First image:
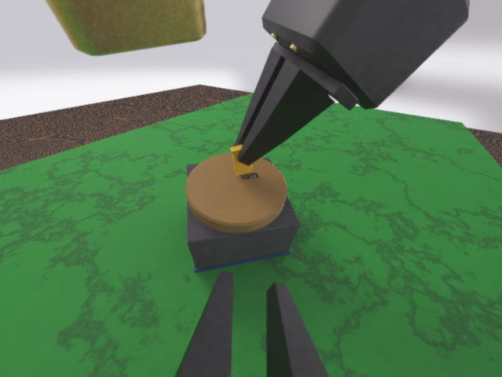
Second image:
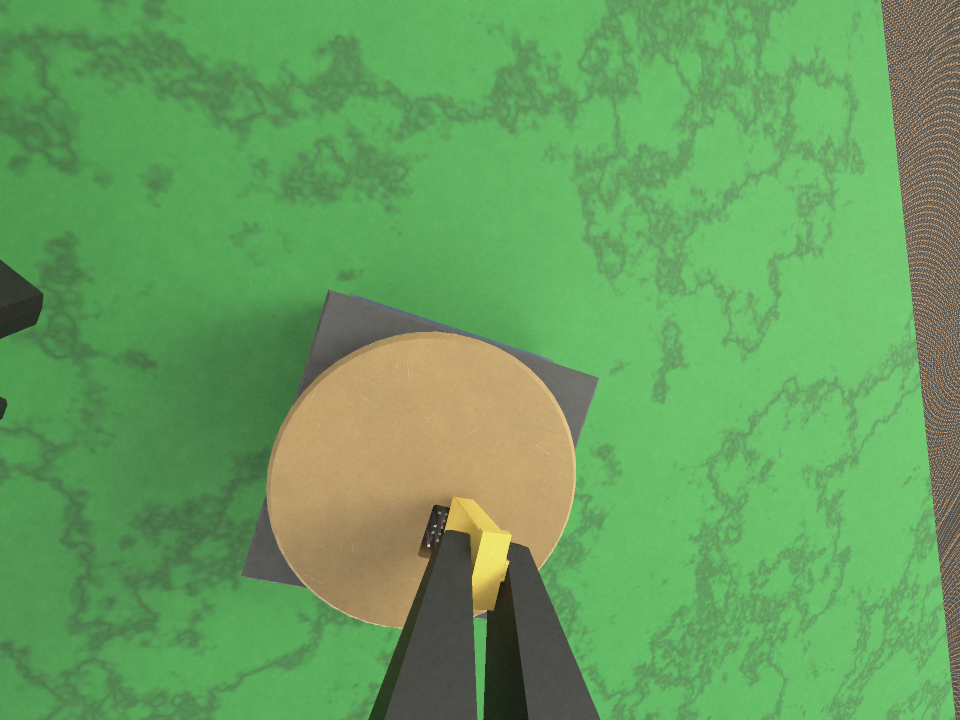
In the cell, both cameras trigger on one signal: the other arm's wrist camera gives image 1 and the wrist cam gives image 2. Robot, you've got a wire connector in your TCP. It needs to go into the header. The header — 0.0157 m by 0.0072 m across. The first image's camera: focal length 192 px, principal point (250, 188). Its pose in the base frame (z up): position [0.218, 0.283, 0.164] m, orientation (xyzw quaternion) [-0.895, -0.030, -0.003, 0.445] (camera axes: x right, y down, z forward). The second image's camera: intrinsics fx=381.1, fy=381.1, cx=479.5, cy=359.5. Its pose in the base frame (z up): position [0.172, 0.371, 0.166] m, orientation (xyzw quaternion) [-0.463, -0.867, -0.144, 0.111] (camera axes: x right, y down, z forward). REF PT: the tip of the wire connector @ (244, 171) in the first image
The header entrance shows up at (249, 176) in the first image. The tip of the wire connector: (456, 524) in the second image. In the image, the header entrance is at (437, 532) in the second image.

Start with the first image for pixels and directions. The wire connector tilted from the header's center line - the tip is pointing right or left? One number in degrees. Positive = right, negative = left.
9
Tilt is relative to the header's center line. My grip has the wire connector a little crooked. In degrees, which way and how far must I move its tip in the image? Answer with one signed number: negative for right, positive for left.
9°
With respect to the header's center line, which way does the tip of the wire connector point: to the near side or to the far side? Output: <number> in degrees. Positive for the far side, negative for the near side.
-6
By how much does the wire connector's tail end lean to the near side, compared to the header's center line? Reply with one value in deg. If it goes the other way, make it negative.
-6
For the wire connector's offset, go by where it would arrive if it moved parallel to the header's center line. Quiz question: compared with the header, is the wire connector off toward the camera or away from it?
Away from it
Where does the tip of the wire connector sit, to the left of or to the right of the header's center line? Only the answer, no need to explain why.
Left
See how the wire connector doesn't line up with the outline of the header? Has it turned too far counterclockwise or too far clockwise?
counterclockwise
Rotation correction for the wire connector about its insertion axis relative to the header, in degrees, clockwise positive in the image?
+2
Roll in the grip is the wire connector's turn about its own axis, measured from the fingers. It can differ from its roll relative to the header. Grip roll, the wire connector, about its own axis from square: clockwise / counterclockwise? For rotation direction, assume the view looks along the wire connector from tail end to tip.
Counterclockwise
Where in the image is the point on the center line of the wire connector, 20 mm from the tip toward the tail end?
(241, 152)
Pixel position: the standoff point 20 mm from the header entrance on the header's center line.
(251, 157)
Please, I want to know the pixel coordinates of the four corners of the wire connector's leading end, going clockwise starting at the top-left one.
(235, 171), (251, 168), (253, 172), (236, 175)
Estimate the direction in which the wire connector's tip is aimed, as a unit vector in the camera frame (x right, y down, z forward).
[0.09, 0.76, 0.65]
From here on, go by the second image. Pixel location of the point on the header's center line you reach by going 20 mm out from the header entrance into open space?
(443, 580)
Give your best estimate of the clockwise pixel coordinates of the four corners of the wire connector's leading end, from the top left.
(452, 496), (474, 499), (461, 552), (439, 550)
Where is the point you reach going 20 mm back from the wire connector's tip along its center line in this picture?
(481, 561)
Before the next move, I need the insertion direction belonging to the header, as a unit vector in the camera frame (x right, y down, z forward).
[-0.17, -0.10, 0.98]
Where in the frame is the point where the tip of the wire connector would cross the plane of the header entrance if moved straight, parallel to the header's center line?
(456, 521)
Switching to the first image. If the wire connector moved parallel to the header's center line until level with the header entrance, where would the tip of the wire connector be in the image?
(244, 173)
